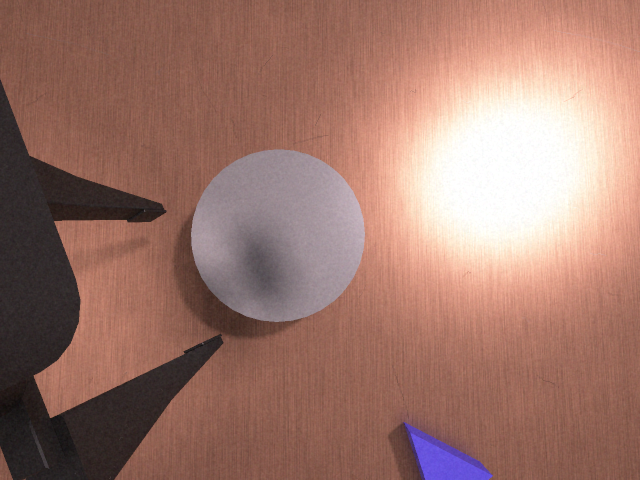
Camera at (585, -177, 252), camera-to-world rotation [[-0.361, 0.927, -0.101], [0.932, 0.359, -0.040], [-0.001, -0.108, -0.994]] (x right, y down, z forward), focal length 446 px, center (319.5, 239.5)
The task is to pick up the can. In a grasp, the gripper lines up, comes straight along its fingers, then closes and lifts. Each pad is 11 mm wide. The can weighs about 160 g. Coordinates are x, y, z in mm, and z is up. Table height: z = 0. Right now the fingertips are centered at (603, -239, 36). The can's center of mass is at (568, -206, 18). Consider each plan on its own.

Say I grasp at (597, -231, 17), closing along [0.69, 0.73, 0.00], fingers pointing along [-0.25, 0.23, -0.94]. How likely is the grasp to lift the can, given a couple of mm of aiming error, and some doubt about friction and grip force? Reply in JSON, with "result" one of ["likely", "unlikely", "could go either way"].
{"result": "unlikely"}

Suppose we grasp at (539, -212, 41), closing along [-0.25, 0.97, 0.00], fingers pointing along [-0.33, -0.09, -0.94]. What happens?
The fingers miss it, and close on air.
